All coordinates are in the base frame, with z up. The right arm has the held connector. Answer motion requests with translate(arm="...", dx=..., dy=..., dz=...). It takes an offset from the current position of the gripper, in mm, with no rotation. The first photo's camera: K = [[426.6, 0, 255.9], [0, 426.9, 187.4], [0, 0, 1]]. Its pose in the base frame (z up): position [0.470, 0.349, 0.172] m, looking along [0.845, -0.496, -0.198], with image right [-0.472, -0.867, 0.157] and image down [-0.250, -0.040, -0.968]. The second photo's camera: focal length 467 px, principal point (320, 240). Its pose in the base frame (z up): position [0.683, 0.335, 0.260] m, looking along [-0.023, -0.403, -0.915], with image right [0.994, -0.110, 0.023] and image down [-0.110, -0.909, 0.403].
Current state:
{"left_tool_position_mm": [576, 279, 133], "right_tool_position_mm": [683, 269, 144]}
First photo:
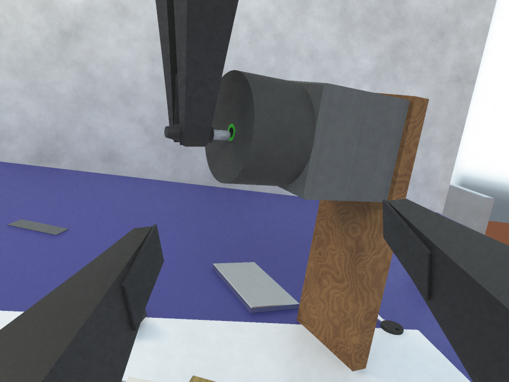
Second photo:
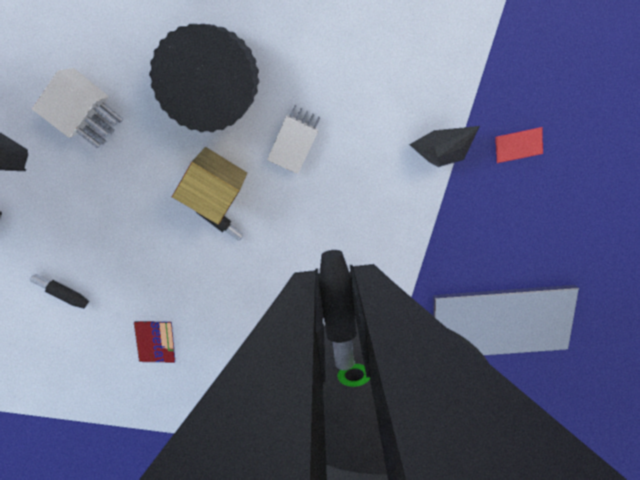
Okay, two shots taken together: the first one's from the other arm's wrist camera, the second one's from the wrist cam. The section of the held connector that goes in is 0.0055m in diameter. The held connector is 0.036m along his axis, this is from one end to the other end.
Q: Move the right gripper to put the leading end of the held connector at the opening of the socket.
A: translate(arm="right", dx=2, dy=-2, dz=2)
